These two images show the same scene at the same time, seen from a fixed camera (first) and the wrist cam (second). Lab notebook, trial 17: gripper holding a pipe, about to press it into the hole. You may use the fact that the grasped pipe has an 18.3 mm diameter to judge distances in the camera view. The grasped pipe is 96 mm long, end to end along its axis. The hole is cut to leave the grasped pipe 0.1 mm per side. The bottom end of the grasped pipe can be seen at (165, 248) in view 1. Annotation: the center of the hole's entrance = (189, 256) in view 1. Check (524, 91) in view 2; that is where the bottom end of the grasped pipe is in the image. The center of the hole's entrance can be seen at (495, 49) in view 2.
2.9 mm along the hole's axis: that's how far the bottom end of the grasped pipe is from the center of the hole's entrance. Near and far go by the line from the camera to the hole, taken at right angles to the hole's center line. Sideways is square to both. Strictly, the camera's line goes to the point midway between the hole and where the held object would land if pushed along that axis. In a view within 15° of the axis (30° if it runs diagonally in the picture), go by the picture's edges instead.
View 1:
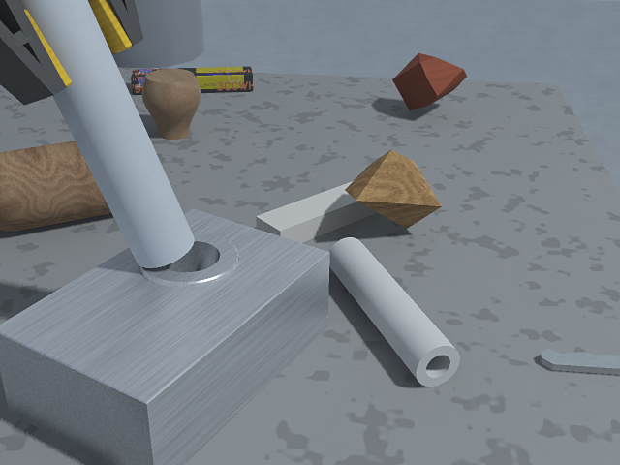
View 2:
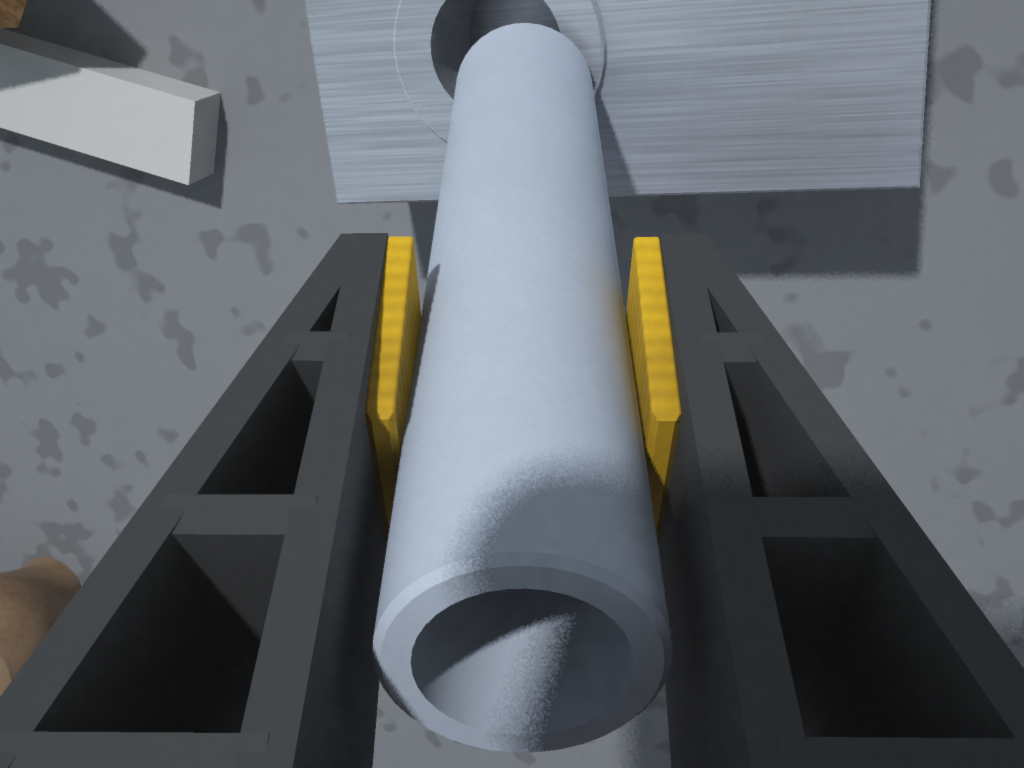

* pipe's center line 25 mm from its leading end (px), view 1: (131, 178)
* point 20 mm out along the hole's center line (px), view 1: (184, 196)
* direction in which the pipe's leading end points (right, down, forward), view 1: [0.28, 0.80, 0.53]
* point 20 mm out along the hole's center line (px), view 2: (450, 72)
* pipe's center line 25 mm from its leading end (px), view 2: (523, 170)
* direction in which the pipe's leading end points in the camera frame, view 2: [0.01, -0.58, 0.81]
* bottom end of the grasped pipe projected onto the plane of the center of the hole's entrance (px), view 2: (529, 88)
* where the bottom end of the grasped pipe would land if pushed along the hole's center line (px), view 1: (166, 257)
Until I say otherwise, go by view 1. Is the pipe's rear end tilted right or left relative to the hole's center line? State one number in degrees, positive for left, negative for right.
+18
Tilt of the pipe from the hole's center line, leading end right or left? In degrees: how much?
right, 18°
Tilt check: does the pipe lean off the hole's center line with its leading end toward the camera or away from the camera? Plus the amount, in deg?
away, 1°
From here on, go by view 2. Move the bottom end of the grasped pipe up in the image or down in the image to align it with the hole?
up
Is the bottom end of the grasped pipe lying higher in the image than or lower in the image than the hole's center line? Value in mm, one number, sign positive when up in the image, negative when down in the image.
-7
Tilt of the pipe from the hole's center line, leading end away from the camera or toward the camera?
away
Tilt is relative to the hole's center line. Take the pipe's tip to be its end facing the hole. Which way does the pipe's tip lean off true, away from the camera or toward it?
Away
